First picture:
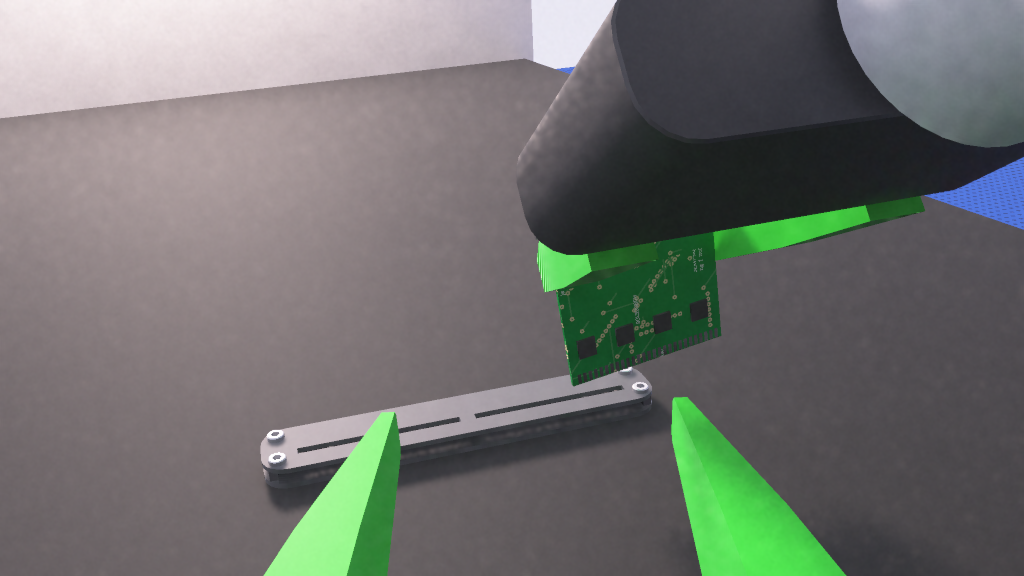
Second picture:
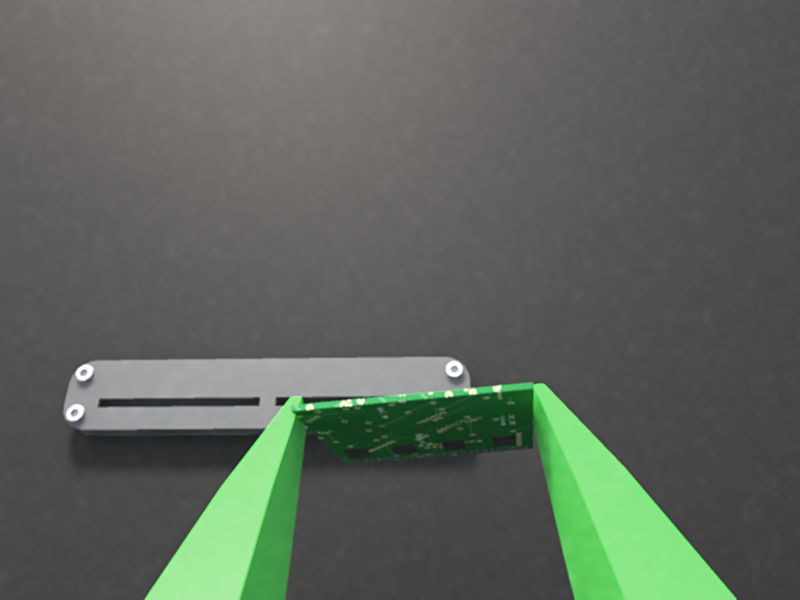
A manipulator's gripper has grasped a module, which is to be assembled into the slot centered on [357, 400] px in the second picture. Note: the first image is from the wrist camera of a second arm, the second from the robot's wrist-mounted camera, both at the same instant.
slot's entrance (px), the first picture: (550, 401)
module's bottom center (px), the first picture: (647, 360)
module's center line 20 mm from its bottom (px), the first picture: (641, 309)
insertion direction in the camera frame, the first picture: [0.05, 0.91, 0.40]
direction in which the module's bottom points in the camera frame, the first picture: [0.17, 0.88, 0.44]
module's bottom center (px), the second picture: (437, 454)
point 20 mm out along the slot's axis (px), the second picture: (351, 381)
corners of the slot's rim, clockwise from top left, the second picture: (275, 397), (440, 395), (440, 404), (275, 405)
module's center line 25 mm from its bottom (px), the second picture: (426, 431)
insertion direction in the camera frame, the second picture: [0.04, 0.45, 0.89]
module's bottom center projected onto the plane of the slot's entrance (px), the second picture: (436, 472)
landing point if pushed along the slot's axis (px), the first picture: (646, 421)

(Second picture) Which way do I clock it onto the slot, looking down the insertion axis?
Clockwise

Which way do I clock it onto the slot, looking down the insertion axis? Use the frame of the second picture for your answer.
Clockwise

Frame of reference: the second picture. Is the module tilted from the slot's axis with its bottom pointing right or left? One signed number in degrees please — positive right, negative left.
7

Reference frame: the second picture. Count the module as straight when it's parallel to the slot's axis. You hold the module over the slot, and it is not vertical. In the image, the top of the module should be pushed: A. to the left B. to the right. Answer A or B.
B

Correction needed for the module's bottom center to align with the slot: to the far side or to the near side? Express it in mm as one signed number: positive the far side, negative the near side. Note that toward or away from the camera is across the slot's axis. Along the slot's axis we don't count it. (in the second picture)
30

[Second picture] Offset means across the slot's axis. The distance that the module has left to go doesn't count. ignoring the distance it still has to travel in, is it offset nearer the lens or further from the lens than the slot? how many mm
nearer the lens, 30 mm

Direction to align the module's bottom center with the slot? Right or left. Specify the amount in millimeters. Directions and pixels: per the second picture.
23 mm left
